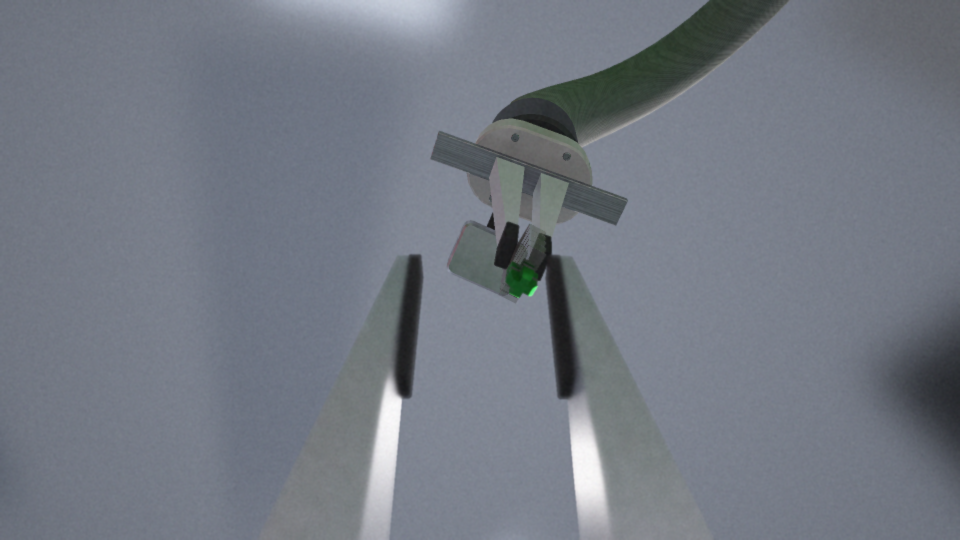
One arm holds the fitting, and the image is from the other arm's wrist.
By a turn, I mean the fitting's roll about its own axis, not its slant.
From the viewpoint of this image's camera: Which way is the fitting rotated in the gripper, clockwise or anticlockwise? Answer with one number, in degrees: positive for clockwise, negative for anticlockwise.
9

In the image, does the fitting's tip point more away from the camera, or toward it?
Toward
